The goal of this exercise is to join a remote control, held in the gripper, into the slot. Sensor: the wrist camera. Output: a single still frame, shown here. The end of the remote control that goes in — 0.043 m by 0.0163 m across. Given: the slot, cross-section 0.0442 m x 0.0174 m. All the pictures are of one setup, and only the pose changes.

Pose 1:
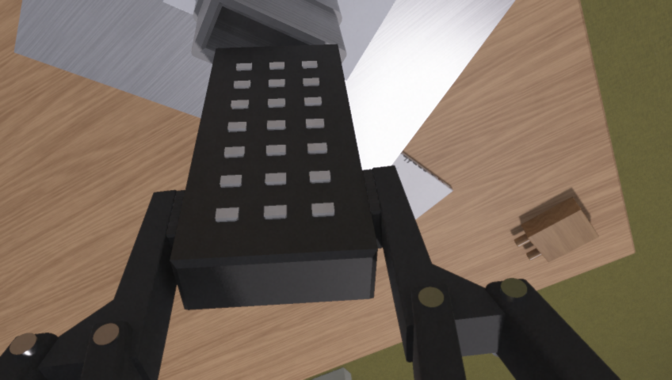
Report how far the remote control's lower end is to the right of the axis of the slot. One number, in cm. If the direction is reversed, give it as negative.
0.3
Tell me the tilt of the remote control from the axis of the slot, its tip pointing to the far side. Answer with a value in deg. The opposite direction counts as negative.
2.3
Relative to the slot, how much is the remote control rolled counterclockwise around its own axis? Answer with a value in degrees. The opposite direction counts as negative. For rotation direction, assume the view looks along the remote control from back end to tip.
28.3
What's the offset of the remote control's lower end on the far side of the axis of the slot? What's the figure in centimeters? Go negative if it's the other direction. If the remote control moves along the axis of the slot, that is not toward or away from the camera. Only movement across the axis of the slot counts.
0.1
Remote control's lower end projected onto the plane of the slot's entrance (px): (278, 56)

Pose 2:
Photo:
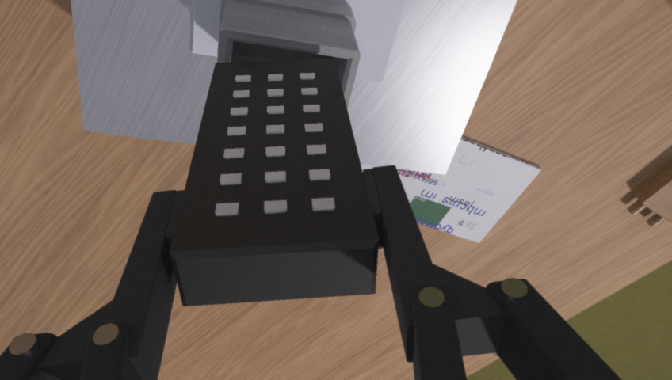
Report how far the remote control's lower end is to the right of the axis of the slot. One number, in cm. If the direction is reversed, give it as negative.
-0.4
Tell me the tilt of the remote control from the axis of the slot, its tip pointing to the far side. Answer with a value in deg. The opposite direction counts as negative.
2.8
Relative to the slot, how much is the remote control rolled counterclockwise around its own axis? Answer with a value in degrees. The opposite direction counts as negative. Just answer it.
11.3
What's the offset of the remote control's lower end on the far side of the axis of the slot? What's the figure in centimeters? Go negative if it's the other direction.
0.0
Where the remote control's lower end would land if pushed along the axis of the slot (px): (277, 72)

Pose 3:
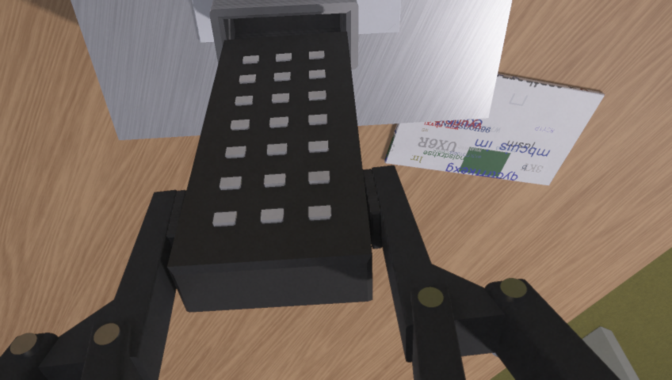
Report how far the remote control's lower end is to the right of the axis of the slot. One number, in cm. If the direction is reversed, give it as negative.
0.0
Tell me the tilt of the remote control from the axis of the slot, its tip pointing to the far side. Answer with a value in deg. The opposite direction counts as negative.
-3.2
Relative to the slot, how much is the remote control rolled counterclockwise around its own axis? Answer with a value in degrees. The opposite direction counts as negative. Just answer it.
2.3
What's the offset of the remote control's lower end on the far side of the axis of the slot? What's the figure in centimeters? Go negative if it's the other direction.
0.2
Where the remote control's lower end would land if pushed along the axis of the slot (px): (288, 46)

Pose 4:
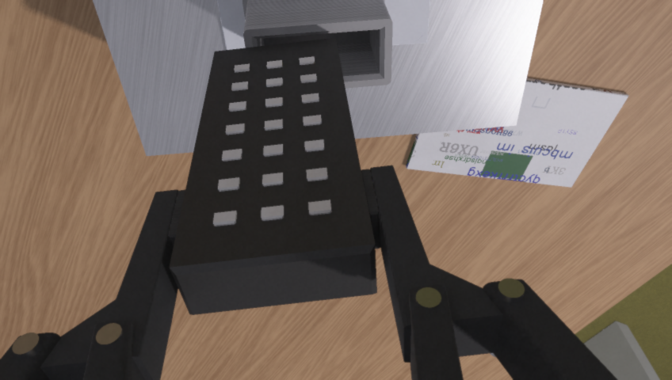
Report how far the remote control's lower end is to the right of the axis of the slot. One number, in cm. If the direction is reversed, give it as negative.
-1.5
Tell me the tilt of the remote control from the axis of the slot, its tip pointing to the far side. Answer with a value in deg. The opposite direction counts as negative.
-0.3
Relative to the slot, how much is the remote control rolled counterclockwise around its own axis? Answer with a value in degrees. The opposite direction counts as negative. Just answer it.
2.1
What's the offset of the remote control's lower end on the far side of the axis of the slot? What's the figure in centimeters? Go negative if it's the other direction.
0.1
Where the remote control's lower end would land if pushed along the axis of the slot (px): (278, 63)

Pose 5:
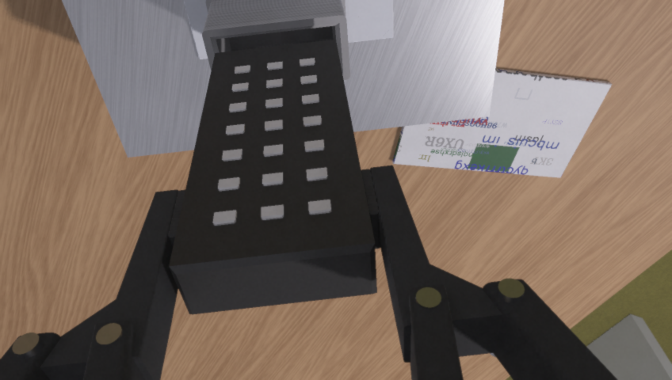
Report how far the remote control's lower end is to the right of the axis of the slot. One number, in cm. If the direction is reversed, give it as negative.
0.0
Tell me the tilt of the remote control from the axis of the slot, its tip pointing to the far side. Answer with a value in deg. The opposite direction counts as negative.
0.0
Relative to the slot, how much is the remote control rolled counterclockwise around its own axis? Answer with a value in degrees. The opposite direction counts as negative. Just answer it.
0.0
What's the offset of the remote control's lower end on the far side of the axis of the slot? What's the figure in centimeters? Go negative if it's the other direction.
0.0
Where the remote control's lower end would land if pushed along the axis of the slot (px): (278, 56)

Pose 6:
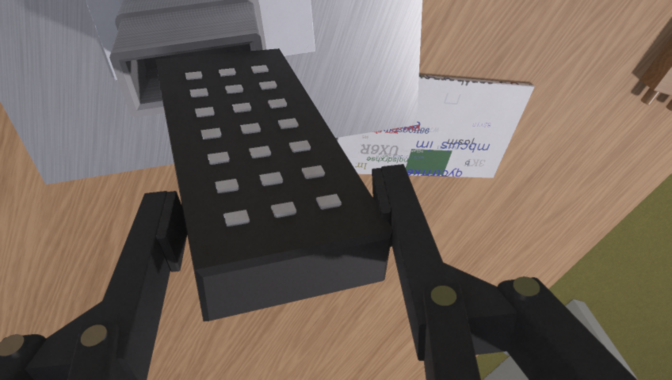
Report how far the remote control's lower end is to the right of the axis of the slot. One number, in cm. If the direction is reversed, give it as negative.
1.0
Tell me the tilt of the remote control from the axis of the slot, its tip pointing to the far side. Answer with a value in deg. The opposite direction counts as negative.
1.7
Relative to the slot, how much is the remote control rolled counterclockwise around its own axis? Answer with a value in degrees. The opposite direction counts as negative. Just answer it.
-7.0
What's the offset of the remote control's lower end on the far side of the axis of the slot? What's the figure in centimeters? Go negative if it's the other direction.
-0.3
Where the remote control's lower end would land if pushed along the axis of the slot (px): (220, 69)

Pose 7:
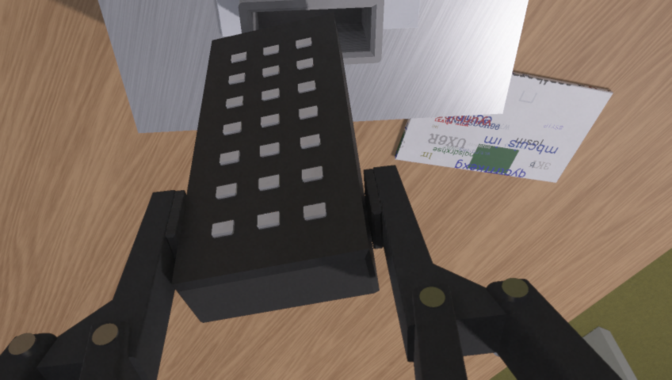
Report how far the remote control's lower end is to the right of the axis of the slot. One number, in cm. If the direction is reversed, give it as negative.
-1.3
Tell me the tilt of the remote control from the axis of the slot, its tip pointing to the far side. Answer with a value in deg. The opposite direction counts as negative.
-6.2
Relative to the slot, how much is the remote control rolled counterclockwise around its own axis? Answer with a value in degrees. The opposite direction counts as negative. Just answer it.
11.1
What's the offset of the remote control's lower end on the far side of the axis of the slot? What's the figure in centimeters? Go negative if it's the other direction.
-0.1
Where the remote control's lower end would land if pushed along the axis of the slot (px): (278, 31)

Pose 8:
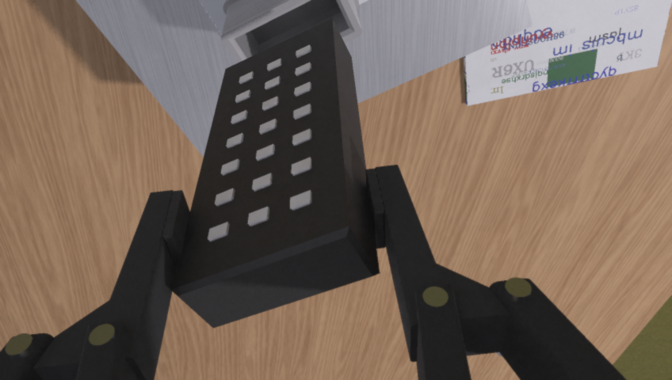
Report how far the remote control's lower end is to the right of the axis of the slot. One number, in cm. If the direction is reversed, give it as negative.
-0.1
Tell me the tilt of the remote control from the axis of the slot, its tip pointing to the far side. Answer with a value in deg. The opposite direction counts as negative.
-1.0
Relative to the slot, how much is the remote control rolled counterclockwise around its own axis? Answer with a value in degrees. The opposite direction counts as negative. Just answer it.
0.1
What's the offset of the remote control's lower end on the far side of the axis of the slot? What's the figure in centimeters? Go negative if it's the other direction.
-0.2
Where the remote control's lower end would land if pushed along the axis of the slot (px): (288, 29)
